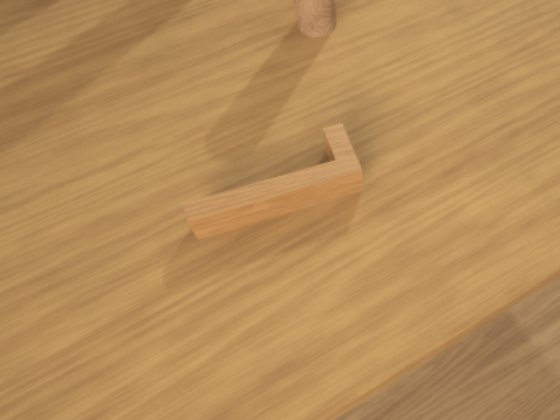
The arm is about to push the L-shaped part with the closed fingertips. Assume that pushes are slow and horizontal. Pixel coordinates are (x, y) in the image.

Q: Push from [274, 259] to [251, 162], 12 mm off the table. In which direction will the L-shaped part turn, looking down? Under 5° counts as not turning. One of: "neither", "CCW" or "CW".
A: CW
